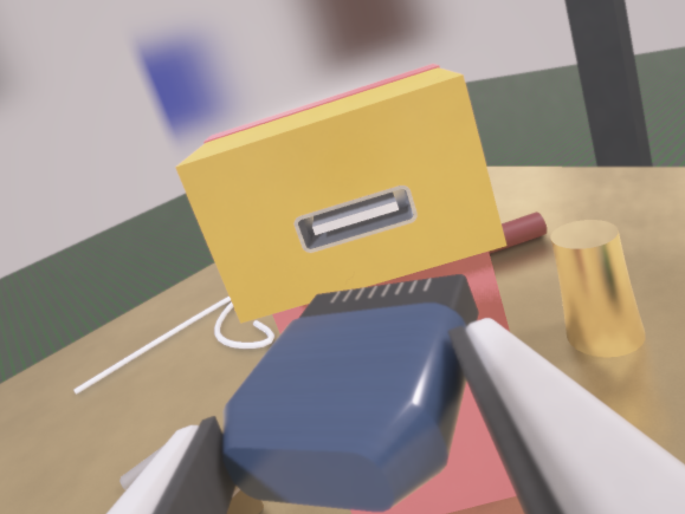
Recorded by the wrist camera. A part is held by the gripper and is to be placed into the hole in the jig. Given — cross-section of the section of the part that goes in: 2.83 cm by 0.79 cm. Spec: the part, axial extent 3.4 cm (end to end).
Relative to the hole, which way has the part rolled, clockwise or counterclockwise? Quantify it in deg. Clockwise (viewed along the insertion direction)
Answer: Counterclockwise, 4.0°

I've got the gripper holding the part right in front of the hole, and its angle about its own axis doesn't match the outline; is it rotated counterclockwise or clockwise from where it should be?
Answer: It's rotated 4.0° counterclockwise from where it should be.

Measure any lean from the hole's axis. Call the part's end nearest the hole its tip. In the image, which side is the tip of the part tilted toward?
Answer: Right

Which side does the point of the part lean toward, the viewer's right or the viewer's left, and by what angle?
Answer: The viewer's right, 23.7°

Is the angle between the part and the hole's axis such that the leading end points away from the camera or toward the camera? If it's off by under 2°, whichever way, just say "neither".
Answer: Toward

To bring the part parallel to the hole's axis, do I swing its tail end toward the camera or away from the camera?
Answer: Toward

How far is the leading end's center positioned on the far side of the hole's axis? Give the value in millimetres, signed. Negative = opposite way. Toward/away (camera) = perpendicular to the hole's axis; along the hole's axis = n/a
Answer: -0.5

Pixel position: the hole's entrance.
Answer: [355, 219]

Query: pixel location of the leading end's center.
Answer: [391, 303]

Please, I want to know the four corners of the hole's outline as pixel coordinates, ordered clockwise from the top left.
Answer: [296, 221], [405, 187], [414, 218], [307, 250]

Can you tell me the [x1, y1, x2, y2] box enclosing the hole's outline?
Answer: [296, 187, 414, 250]

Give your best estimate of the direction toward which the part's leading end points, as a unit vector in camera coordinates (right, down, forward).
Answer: [0.39, -0.34, 0.86]

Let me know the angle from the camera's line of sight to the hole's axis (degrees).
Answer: 20.4°

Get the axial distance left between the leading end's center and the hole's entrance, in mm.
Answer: 44.6 mm

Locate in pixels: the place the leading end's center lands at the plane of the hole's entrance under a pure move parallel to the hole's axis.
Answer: [372, 214]
